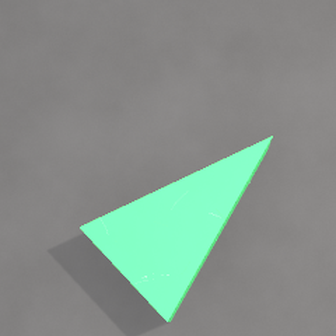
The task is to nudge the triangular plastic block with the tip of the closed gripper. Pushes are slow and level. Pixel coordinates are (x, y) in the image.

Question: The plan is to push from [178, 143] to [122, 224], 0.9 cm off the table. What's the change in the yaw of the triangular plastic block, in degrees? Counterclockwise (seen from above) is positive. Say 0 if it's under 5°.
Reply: 12
